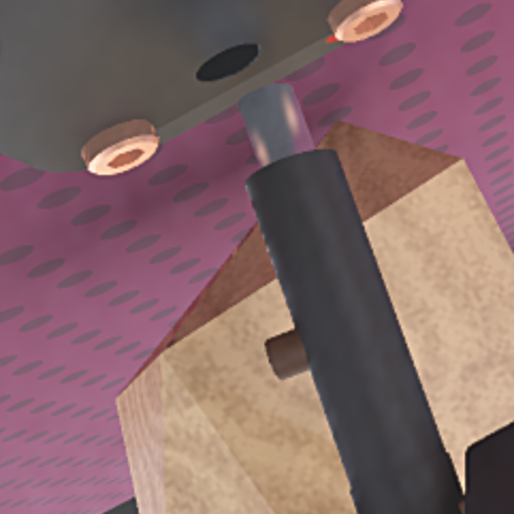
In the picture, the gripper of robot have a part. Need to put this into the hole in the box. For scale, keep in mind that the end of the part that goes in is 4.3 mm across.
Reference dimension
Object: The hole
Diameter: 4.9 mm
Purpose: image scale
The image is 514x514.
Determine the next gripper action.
Tilt the part's rear end 7° right, pivoting on its tip. Shift the part 1.3 mm left and 3.9 mm towards the camera. Then slide it straight in.
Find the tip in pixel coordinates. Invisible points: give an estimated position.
(265, 95)
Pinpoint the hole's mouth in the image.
(228, 63)
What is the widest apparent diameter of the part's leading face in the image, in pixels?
58 px
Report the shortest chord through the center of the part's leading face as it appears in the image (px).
18 px
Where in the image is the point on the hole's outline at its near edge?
(222, 51)
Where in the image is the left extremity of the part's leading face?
(237, 105)
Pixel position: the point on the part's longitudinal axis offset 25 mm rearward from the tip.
(380, 418)
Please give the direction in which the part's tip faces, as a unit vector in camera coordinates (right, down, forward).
[-0.35, -0.92, 0.19]
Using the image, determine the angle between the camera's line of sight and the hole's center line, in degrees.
68°
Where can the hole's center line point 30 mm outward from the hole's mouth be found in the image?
(422, 444)
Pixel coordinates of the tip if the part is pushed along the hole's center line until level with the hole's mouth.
(253, 72)
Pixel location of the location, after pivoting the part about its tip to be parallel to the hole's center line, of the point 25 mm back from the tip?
(420, 399)
